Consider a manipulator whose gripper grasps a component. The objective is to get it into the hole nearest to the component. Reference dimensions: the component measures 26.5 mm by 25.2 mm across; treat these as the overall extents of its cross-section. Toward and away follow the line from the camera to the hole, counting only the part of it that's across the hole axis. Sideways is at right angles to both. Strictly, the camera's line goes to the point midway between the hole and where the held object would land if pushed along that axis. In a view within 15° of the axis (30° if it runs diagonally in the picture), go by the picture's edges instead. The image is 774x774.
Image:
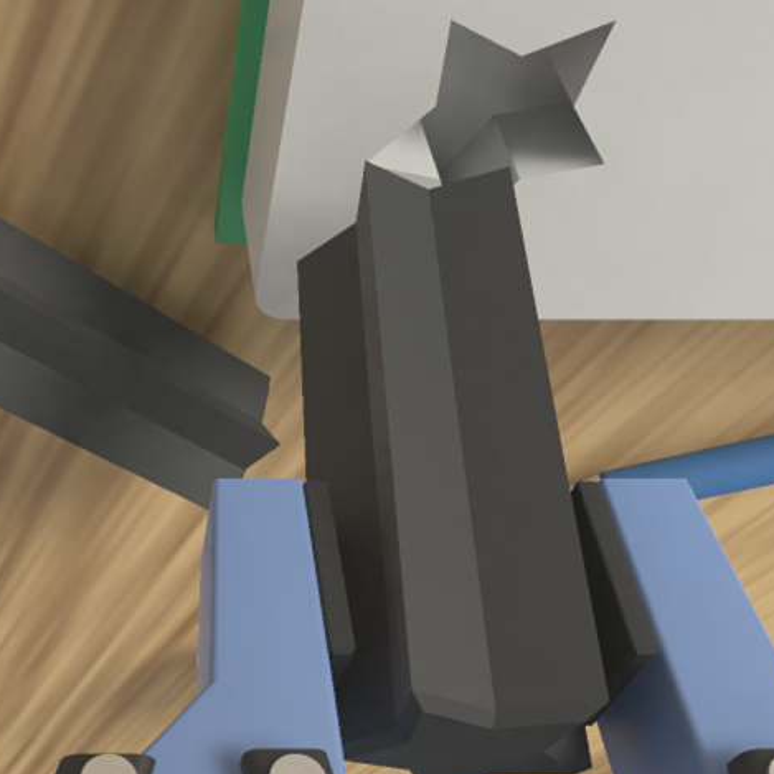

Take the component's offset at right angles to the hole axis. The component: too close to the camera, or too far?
Too far

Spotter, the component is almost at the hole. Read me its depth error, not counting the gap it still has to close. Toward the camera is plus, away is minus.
-4.1 mm

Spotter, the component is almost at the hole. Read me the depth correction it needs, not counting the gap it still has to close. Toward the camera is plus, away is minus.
+4.1 mm

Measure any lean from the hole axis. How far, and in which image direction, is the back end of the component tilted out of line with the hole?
7° to the left

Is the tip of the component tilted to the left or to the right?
The tip is tilted to the right.

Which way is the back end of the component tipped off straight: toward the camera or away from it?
The back end is tipped away from the camera.

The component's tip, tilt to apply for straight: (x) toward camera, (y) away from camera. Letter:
y

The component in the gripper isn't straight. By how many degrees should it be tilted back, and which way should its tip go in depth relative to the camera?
4°, tip away from the camera

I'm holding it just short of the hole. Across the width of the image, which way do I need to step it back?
To the right.
